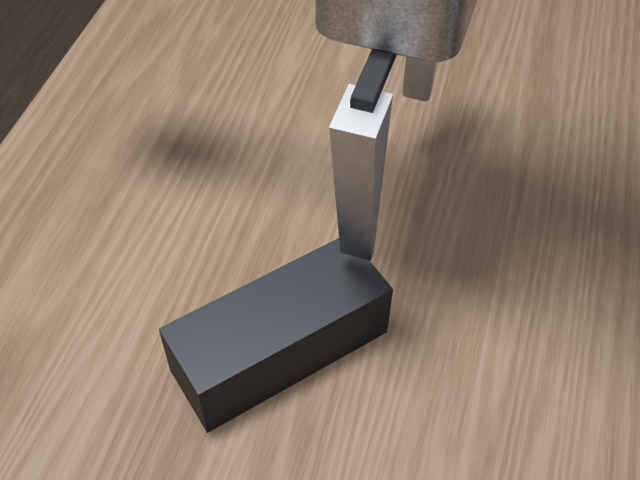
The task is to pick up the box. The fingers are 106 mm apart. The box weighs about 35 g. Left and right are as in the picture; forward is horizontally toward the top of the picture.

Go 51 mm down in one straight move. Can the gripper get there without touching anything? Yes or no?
No
